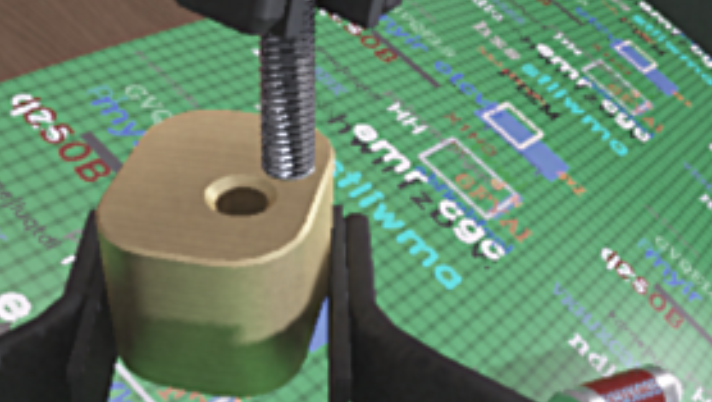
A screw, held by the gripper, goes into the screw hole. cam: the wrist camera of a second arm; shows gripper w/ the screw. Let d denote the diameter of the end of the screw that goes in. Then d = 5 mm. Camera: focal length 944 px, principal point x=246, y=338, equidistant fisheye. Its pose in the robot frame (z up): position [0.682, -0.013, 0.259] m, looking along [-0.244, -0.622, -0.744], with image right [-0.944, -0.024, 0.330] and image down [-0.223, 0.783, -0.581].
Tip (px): x=288, y=168
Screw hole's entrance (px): x=241, y=195
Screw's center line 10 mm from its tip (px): x=287, y=68
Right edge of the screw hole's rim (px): x=268, y=194
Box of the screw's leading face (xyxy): [262, 155, 314, 181]
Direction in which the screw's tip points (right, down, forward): [0.03, 0.76, 0.65]
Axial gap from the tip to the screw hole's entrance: 7.7 mm
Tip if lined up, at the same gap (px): x=239, y=131
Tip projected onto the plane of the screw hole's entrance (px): x=287, y=234
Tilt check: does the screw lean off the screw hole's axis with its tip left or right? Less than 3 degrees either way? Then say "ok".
ok
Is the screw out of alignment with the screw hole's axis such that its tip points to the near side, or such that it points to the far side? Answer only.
Near side
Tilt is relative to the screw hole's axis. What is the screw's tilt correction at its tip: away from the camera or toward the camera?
The tip needs 4° away from the camera.
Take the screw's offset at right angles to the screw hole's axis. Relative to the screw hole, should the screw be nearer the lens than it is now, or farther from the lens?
Farther
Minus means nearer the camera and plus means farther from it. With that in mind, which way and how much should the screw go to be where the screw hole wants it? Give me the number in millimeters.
+6.6 mm
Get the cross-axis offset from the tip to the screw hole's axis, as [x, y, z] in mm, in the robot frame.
[4.1, -6.4, -2.4]
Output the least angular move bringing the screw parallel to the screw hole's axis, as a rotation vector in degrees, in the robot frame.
[-4, 0, 1]
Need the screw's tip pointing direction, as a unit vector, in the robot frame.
[-0.36, 0.19, -0.91]
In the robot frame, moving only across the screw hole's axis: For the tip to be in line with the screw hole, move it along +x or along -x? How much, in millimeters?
4.1 mm +x
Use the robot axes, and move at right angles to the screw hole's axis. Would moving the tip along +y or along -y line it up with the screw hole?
-y
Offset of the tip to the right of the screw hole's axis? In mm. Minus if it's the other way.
4.6
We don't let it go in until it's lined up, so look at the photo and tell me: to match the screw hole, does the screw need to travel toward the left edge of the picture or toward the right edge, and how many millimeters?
Toward the left edge, 4.6 mm
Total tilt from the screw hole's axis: 4 degrees
